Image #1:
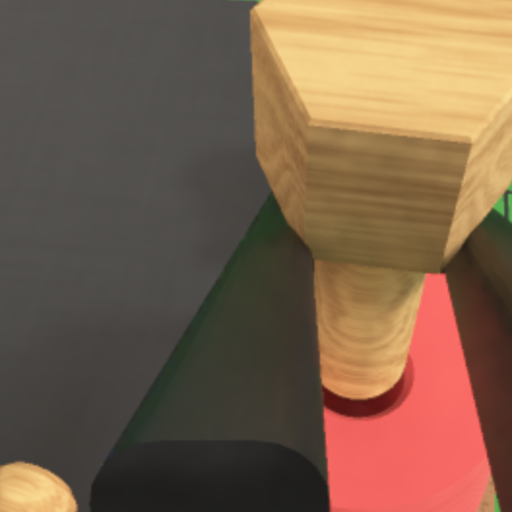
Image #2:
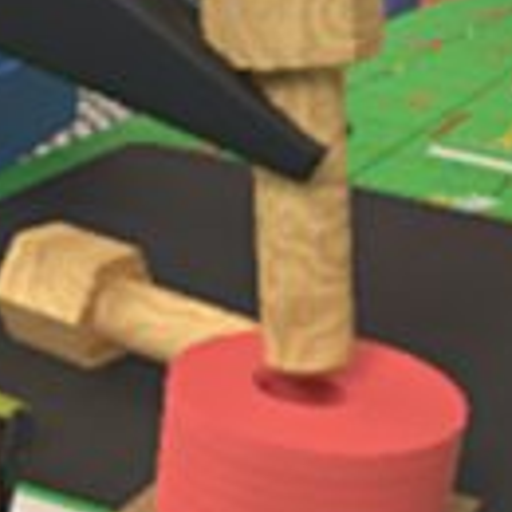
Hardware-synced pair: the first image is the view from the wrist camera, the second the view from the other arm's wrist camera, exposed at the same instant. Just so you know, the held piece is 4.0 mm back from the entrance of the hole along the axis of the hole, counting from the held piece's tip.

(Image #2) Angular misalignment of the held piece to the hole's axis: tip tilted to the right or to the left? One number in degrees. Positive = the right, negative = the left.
10

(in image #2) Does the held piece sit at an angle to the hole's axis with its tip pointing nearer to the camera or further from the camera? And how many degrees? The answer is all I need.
nearer, 3°

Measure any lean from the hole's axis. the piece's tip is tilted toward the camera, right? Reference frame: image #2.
yes
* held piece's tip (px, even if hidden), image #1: [356, 356]
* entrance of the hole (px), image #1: [355, 369]
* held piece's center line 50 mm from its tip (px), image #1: [376, 209]
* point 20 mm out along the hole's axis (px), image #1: [363, 302]
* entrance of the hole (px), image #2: [305, 384]
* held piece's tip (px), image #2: [308, 365]
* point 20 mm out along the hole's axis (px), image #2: [319, 287]
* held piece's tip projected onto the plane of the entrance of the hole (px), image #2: [305, 384]
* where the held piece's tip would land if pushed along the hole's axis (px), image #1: [355, 368]
